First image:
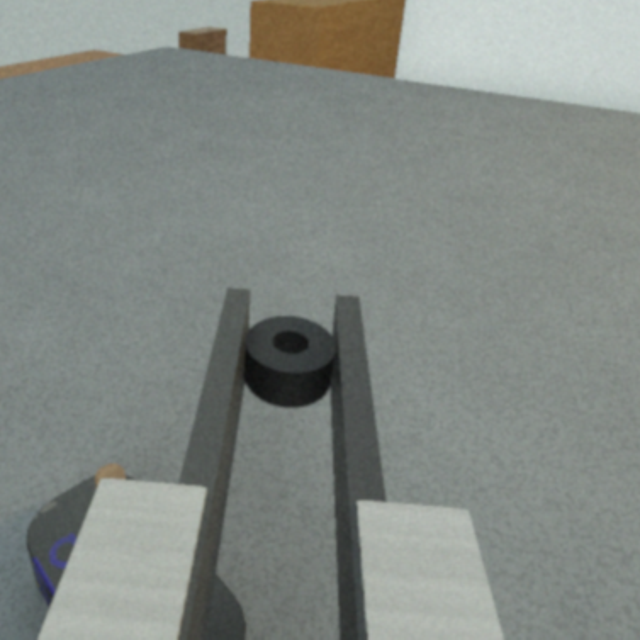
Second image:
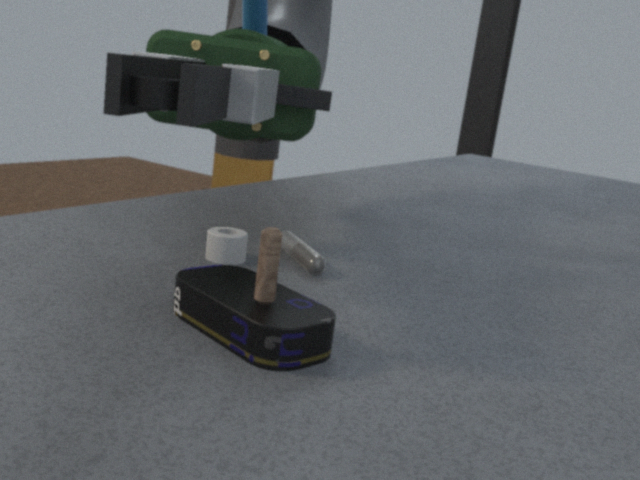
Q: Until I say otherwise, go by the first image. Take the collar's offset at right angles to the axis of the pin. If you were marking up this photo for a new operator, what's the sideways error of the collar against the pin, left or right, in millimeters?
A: Right, 43 mm
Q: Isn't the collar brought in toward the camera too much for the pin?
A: Yes
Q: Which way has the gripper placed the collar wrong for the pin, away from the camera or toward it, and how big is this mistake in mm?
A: Toward the camera, 10 mm.
